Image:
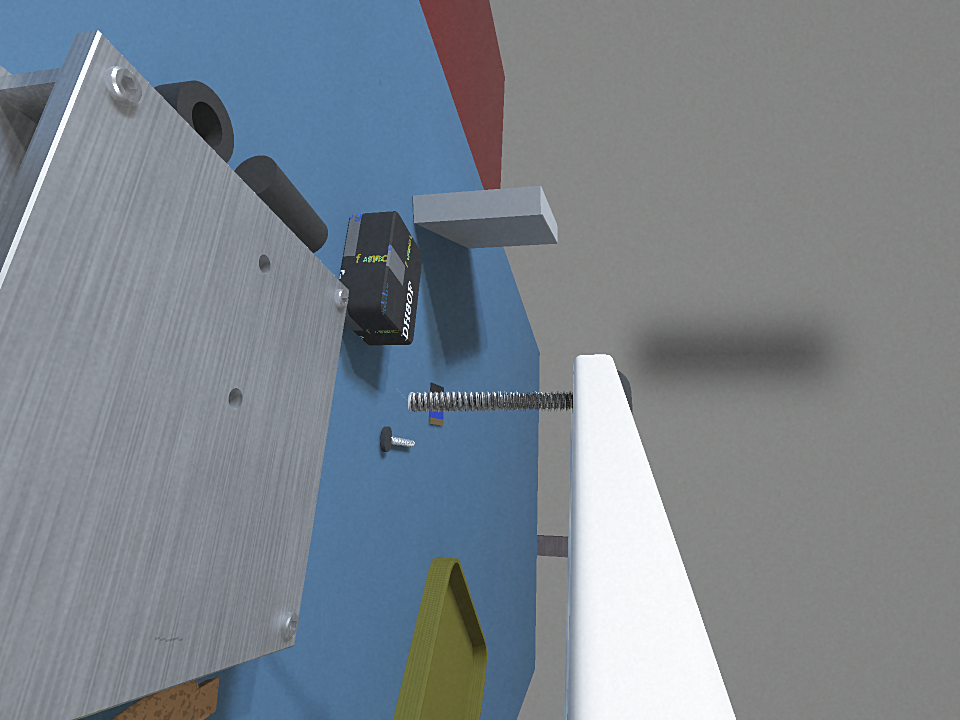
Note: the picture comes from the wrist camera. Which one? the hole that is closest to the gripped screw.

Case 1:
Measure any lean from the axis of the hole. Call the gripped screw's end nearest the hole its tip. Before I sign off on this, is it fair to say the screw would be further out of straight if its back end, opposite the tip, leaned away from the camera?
Yes
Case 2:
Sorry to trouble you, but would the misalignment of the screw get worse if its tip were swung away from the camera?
No
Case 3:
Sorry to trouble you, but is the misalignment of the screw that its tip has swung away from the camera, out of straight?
No
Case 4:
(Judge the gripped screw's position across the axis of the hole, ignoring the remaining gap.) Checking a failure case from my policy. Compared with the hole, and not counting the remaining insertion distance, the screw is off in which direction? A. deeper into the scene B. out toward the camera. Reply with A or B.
B
